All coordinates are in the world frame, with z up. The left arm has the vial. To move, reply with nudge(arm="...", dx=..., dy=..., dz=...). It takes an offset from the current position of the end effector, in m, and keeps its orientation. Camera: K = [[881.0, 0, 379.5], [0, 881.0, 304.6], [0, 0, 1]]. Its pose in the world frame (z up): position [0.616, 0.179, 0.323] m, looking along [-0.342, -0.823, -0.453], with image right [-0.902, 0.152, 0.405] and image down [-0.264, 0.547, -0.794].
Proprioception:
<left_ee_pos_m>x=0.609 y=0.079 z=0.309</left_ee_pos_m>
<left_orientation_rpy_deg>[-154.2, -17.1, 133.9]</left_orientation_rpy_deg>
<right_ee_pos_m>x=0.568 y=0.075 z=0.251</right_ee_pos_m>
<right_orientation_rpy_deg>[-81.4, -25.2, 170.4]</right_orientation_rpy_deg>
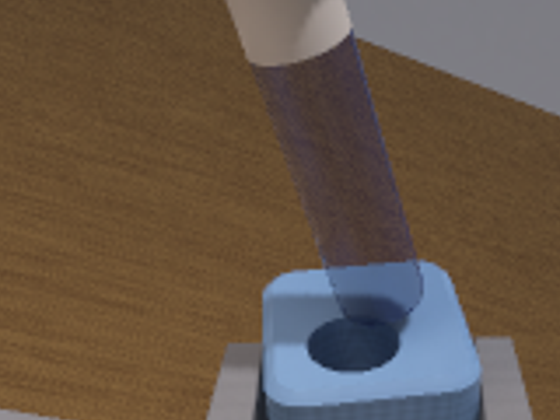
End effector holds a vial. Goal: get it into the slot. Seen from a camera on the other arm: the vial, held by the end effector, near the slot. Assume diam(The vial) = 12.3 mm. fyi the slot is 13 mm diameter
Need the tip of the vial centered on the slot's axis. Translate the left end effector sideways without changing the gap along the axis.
nudge(arm="left", dx=0.004, dy=0.005, dz=-0.002)
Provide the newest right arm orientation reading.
[-81.4, -25.2, 170.4]
